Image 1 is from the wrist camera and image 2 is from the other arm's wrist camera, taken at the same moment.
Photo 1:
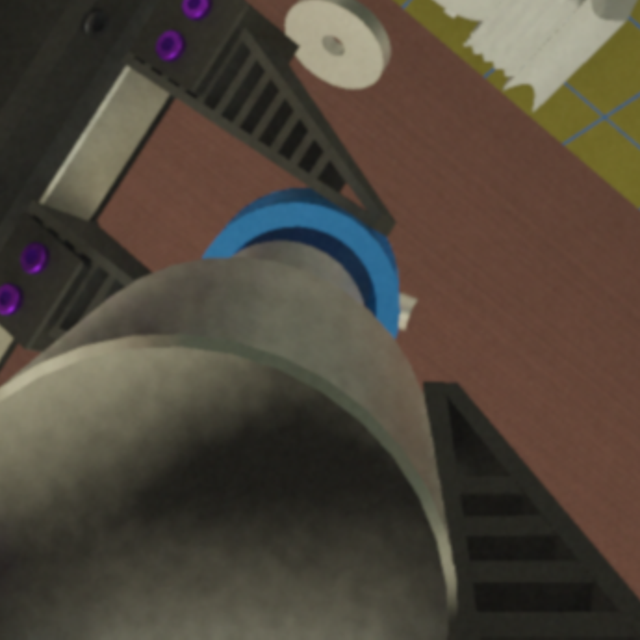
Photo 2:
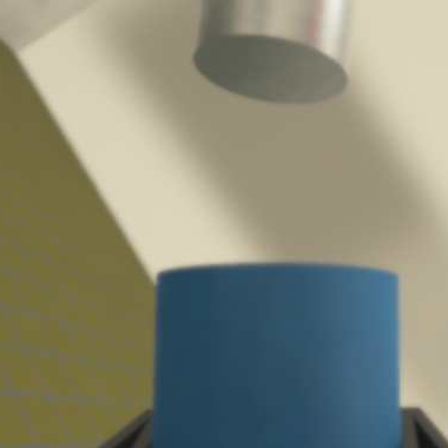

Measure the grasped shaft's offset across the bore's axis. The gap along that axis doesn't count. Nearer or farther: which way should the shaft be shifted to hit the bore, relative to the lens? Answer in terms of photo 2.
Farther
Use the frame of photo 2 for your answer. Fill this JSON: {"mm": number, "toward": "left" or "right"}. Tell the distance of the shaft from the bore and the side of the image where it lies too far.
{"mm": 1, "toward": "left"}
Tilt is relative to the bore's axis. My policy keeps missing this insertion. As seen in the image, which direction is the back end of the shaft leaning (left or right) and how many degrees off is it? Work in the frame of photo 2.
Right, 5 degrees
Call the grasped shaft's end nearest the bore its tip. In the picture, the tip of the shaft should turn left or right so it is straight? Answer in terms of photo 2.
right
